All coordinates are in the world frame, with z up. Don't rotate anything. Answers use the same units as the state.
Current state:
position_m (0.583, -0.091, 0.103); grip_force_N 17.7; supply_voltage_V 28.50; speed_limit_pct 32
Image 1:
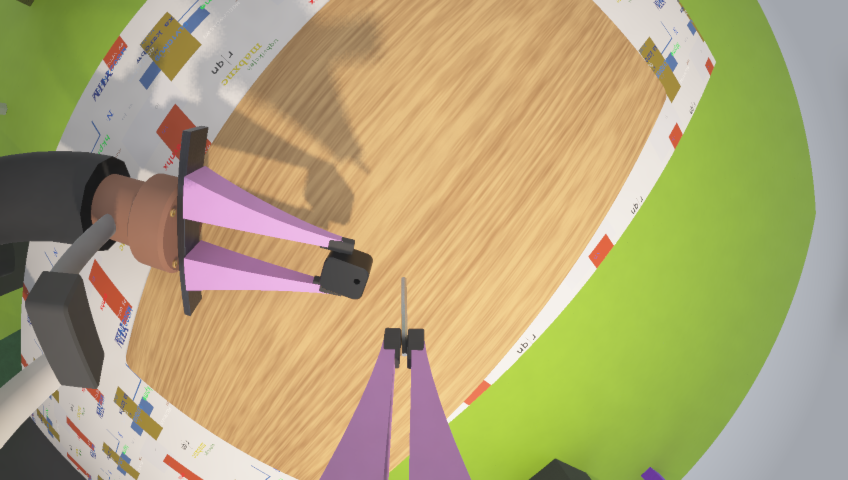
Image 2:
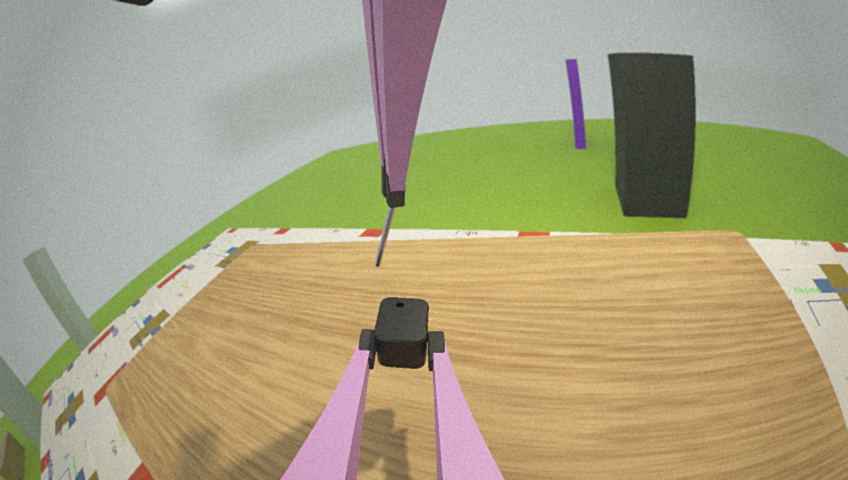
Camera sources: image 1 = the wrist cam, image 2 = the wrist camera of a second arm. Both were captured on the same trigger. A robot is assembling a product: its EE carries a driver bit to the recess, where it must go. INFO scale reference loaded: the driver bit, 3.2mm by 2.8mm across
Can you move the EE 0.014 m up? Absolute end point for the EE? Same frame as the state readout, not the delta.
(0.583, -0.091, 0.117)
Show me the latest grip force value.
17.7 N
